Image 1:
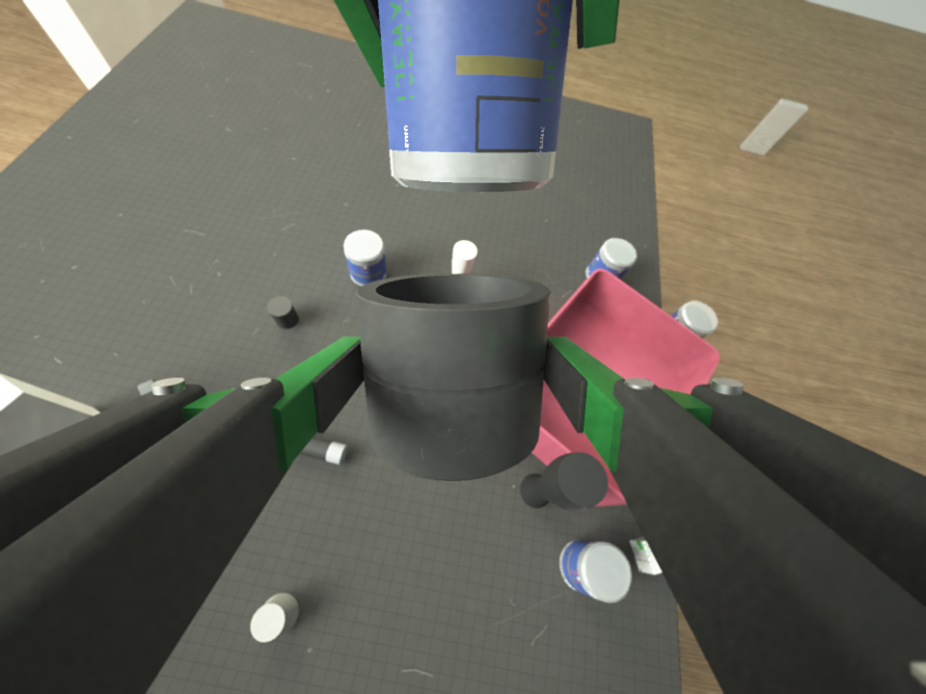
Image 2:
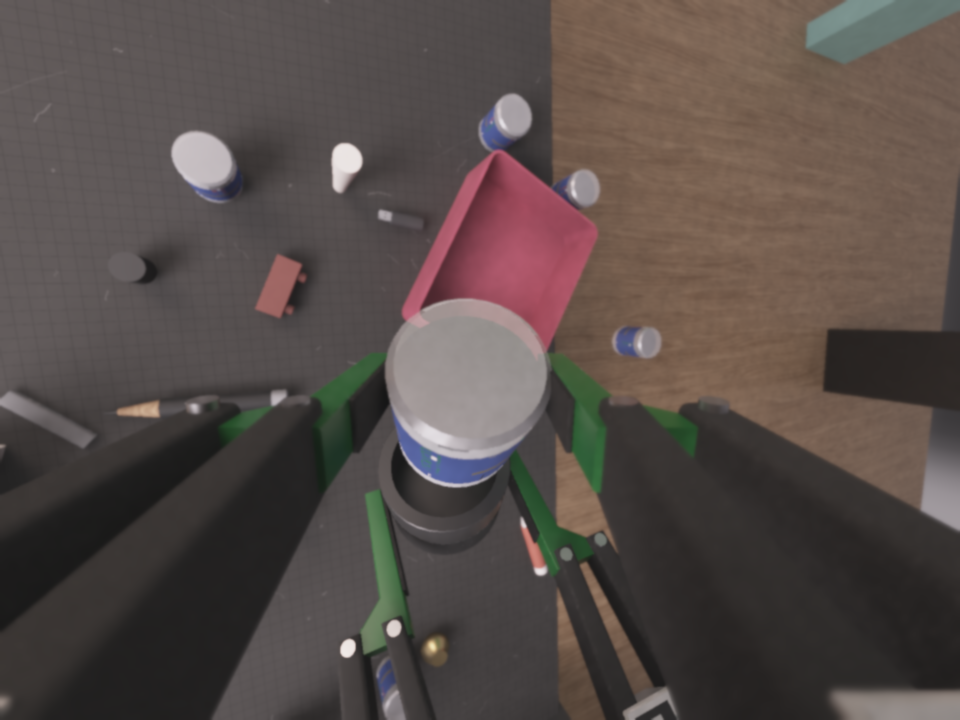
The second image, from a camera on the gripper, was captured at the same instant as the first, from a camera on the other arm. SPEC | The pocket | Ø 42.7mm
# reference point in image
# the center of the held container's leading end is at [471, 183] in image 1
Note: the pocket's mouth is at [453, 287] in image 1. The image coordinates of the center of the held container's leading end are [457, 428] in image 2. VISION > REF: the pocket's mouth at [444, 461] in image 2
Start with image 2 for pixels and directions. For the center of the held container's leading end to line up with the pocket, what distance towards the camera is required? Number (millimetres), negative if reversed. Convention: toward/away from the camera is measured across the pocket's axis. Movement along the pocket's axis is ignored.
1
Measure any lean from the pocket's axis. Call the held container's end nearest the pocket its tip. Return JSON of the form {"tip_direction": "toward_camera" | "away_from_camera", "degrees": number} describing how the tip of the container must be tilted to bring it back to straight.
{"tip_direction": "toward_camera", "degrees": 9}
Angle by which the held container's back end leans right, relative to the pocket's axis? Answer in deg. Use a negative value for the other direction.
3
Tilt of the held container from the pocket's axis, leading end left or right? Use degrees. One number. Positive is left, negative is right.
3
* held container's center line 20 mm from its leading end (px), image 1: [473, 89]
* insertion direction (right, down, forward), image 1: [0.00, 0.94, 0.33]
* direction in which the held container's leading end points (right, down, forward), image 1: [-0.01, 0.88, 0.48]
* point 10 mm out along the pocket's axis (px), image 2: [444, 451]
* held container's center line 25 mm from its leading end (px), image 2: [462, 402]
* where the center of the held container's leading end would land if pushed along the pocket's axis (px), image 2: [456, 458]
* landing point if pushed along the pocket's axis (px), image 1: [471, 287]
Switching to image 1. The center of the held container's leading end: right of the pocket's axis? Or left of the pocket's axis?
right
